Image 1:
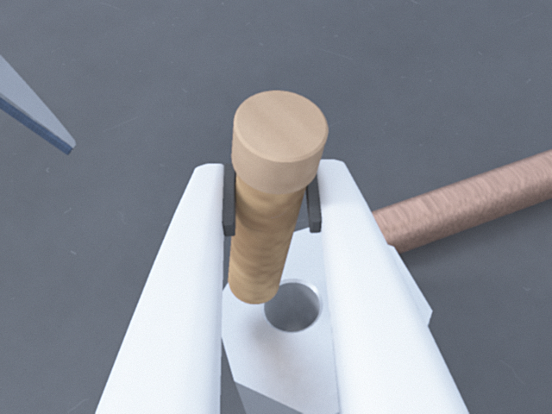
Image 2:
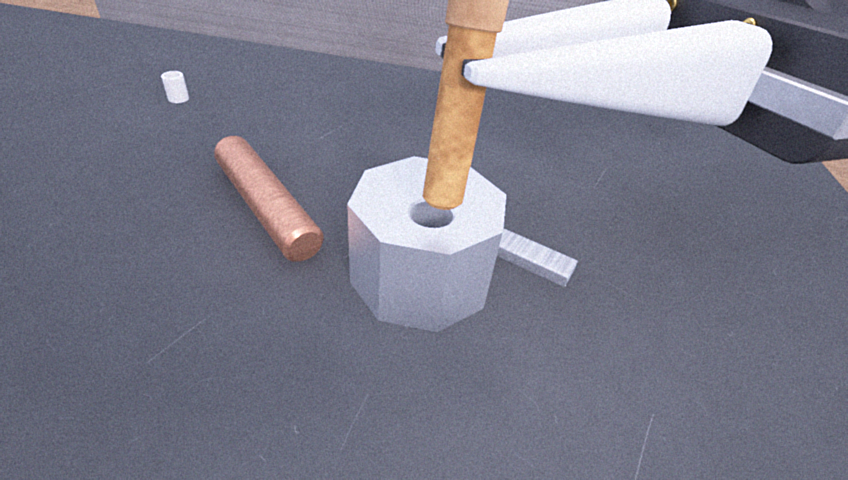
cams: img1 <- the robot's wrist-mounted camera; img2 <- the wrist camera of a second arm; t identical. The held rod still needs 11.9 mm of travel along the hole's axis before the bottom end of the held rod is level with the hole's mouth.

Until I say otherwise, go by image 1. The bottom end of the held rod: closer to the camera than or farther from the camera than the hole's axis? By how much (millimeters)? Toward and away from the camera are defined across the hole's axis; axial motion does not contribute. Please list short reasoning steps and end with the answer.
Image 1: bottom at (253, 283), hole at (291, 304)
Image 2: bottom at (441, 203), hole at (431, 212)
Let g be the gap along the axis, d the offset away from image 1's camera, and s the offset to the right in image 1
s ≈ -9.9 mm
In image 1 it looks 7.3 mm out along the axis: 0.51 g + 0.86 d + 0.05 s = 7.3
In image 2 it looks 3.6 mm out along the axis: 0.79 g - 0.31 d + 0.53 s = 3.6
Solving: g = 12.0 mm, d = 2.0 mm
Answer: farther, 2.0 mm
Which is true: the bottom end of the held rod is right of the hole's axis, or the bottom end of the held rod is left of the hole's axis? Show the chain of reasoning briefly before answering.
Bottom at (253, 283), hole at (291, 304)
Gap along the axis ≈ 11.9 mm
Pushed straight in, it lands at (258, 304)
Its miss has a component of 32.8 px left
Scale that way ≈ 3.32 px/mm
Offset = 32.8 / 3.32 = 9.9 mm
Answer: left
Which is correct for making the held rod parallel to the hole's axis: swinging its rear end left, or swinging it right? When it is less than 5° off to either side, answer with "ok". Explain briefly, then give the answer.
Bottom at (253, 283)
50 mm back along its center line: (271, 180)
If it were straight, that would be at (225, 157)
The difference has a component of 41.6 px right
At about 4.74 px/mm, that's 41.6 / 4.74 = 8.8 mm
Its rear end leans asin(8.8 / 50) = 10° that way, so its bottom points left
Answer: left
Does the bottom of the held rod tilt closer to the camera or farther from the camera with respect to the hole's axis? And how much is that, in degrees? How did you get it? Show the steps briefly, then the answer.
If it were straight, the held rod would be seen about 33° from end-on
It's seen about 25° from end-on
Its rear end leans 33 - 25 = 8° closer to the camera, so its bottom points farther from the camera
Answer: farther, 8°
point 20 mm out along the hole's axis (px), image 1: (286, 267)
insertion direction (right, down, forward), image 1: [0.09, 0.65, 0.76]
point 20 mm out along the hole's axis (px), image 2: (436, 168)
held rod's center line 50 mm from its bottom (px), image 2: (468, 53)
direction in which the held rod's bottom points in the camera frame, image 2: [-0.14, 0.87, 0.47]
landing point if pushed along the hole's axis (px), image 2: (438, 229)
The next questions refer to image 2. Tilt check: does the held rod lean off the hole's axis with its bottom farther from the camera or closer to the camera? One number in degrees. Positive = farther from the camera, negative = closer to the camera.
-13
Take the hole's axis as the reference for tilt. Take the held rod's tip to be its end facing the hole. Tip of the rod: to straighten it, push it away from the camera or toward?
Away
